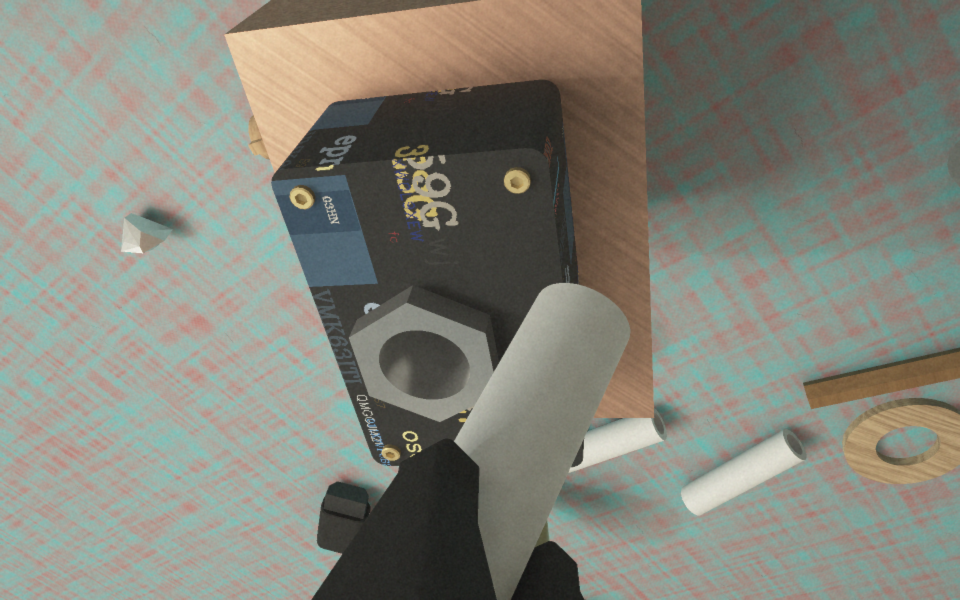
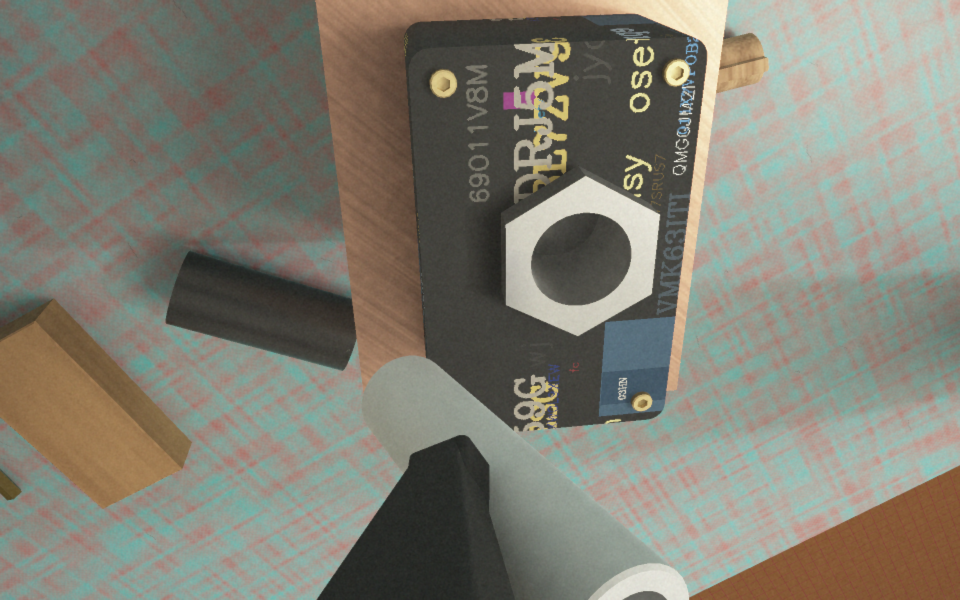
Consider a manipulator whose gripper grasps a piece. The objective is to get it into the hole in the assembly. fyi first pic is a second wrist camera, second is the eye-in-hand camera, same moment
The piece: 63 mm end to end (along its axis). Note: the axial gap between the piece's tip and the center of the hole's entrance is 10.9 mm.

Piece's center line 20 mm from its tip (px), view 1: (532, 416)
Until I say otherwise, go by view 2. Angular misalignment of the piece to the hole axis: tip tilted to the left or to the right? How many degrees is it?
Left, 21.9 degrees
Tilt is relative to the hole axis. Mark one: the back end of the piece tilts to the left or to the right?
right
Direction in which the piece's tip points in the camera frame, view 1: [0.45, -0.70, 0.55]
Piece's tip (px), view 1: (582, 319)
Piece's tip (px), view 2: (406, 399)
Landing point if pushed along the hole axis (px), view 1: (584, 280)
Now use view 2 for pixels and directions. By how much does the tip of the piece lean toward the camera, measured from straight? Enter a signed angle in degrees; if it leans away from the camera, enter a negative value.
-5.6°
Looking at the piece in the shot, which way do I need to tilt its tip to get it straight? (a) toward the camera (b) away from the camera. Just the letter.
a
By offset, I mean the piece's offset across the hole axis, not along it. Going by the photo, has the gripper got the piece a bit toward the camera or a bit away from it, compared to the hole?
A bit away from the camera, 12 mm.
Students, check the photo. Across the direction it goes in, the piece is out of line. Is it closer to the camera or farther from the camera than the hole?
Farther
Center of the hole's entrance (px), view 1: (424, 366)
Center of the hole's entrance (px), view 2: (581, 260)
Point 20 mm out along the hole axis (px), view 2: (612, 315)
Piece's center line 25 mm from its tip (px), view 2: (467, 464)
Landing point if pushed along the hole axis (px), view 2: (404, 365)
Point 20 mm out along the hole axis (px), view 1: (400, 442)
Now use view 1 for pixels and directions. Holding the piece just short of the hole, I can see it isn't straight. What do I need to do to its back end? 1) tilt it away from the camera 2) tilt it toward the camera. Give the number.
2
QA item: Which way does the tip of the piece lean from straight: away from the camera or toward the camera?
The tip leans 15.8° toward the camera.
